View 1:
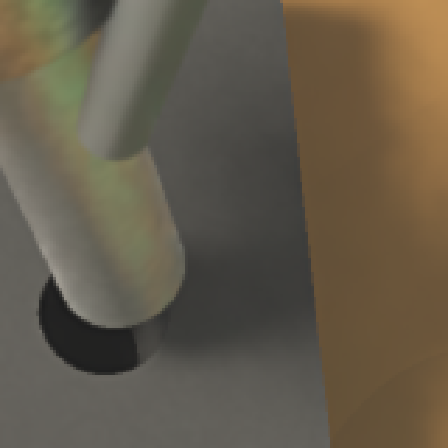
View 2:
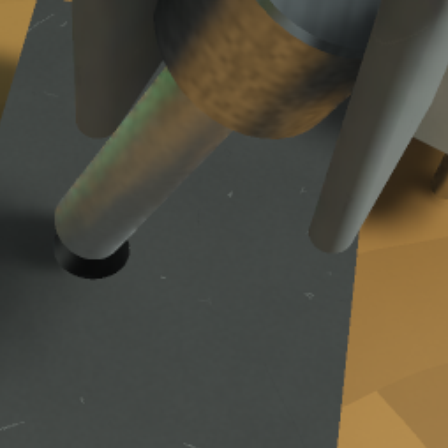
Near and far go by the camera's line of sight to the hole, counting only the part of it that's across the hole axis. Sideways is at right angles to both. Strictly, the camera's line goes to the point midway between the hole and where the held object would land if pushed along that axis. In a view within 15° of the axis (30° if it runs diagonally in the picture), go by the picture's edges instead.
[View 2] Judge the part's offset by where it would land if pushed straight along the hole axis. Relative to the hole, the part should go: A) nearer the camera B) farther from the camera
B
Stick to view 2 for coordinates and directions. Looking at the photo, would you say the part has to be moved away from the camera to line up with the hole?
Yes
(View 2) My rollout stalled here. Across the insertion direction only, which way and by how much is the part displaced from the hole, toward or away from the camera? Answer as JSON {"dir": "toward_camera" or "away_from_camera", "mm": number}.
{"dir": "toward_camera", "mm": 1}
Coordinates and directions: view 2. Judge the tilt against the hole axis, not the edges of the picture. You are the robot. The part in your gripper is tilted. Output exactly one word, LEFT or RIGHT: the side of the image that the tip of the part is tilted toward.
LEFT
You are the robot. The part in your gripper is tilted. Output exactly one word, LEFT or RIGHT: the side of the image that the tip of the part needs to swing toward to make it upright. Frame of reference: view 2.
RIGHT
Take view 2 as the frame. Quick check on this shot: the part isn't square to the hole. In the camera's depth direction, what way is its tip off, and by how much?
Away from the camera, 12.5°
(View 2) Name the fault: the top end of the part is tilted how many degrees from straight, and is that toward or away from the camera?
12.5 degrees toward the camera
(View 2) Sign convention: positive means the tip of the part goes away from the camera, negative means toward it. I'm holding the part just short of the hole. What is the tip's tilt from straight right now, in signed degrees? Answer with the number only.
12.5
